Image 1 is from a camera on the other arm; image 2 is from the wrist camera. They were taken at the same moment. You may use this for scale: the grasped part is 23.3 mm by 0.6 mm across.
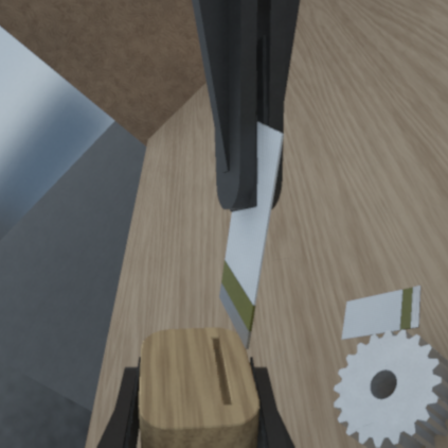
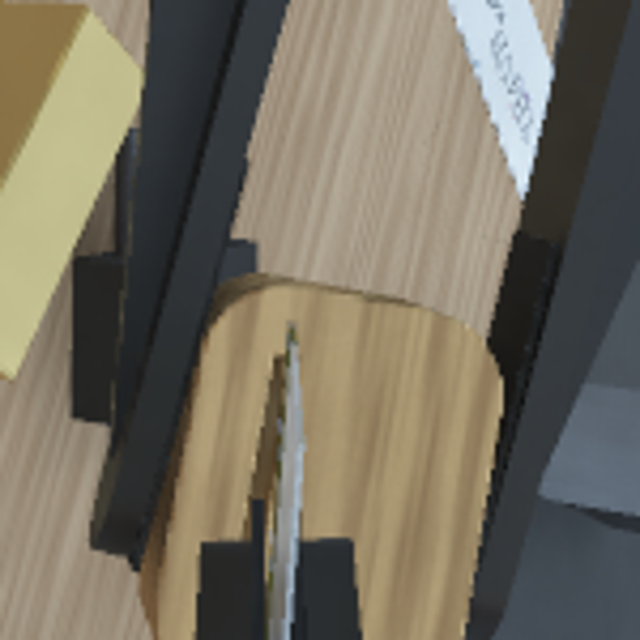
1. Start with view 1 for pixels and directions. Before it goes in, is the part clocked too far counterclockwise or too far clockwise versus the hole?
counterclockwise
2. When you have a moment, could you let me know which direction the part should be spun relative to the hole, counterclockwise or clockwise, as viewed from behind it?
Clockwise
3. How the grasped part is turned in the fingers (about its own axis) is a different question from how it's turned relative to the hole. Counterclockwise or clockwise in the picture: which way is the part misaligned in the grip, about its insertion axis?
clockwise
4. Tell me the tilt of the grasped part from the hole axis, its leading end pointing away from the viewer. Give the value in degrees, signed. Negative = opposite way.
-7
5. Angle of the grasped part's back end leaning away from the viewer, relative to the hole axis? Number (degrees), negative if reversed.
7
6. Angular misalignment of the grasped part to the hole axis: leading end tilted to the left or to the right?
Left
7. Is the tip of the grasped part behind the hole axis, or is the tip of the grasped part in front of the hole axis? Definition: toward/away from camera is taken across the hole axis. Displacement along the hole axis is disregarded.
In front
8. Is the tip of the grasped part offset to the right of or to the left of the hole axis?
Right
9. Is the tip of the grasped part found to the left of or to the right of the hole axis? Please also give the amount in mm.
2.3 mm right
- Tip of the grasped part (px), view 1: (232, 320)
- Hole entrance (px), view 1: (221, 367)
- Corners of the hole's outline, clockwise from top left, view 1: (212, 337), (219, 336), (232, 403), (223, 404)
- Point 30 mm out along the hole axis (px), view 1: (224, 259)
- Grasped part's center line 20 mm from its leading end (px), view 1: (245, 238)
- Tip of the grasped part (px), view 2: (280, 470)
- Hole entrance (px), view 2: (259, 501)
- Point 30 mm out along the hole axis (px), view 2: (316, 571)
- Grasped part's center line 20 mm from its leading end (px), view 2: (282, 536)
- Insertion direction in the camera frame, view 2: [-0.15, 0.14, 0.98]
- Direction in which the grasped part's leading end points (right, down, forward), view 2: [0.00, 0.07, 1.00]
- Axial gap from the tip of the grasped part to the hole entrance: 16.9 mm
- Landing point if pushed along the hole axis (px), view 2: (251, 440)
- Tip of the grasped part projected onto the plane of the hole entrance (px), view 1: (230, 380)
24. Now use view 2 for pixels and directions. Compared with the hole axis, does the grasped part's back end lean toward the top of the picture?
No
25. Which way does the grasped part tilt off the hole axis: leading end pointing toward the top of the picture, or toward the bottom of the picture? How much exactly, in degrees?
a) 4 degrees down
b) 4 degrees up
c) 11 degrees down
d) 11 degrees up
b
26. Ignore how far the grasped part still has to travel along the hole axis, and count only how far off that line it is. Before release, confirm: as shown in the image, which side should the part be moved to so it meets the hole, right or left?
Right
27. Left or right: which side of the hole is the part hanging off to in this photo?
left
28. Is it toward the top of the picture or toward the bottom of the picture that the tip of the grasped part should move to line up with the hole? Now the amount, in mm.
5.1 mm down
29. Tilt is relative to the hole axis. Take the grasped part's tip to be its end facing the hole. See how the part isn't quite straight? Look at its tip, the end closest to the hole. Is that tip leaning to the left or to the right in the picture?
Right
